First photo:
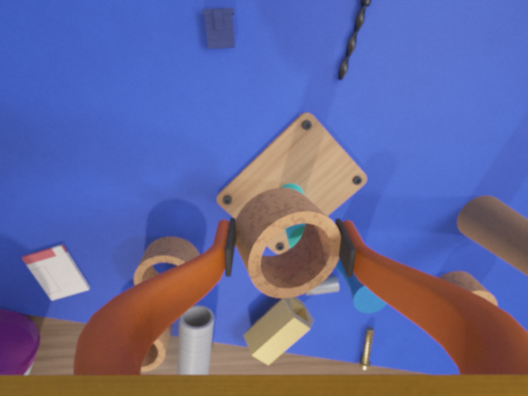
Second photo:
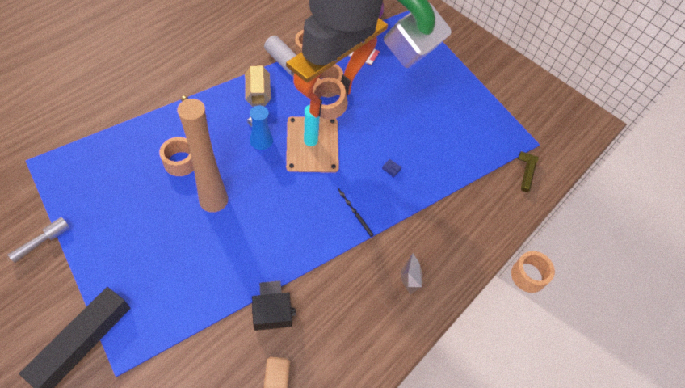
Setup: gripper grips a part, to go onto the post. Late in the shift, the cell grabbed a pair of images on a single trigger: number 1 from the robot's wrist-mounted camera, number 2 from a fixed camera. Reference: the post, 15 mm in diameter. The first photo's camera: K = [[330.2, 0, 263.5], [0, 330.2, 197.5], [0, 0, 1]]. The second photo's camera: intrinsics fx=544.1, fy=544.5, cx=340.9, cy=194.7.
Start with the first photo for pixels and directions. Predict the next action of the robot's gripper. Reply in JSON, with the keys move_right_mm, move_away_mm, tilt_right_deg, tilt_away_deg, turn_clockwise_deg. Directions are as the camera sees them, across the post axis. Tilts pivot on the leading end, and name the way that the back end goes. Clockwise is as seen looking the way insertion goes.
{"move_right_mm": 10.3, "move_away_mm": 13.9, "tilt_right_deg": -13, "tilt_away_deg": -6, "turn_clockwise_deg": 0}
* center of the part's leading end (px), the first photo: (275, 227)
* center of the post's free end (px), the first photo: (306, 241)
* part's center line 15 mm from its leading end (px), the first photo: (290, 248)
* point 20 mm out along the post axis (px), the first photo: (316, 269)
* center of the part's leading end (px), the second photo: (330, 104)
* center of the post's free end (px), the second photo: (312, 110)
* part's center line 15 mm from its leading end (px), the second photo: (328, 96)
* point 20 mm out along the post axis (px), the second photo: (313, 96)
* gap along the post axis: 7.0 mm
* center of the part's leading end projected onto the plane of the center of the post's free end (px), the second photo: (330, 108)
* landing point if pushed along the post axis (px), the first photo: (273, 219)
